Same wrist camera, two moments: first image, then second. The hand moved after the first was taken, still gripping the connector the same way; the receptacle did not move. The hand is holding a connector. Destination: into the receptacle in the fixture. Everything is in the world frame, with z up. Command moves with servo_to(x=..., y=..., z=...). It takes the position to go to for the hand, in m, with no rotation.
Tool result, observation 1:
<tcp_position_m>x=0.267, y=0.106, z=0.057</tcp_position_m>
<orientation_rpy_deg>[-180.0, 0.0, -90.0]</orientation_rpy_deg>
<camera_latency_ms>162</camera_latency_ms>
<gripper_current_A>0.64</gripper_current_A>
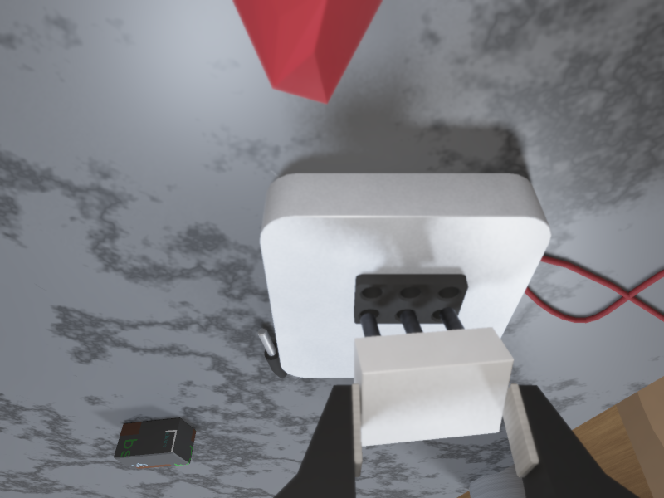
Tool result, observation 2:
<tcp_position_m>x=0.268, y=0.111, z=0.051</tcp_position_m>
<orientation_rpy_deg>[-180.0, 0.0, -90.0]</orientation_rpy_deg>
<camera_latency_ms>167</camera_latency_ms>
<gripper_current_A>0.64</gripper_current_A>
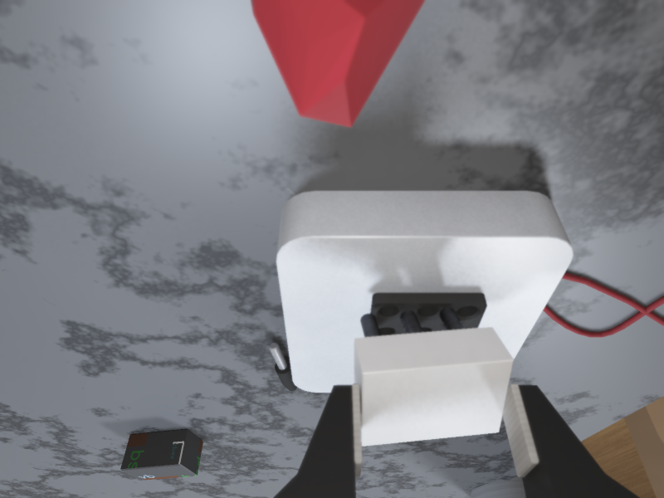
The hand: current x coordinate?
0.268 m
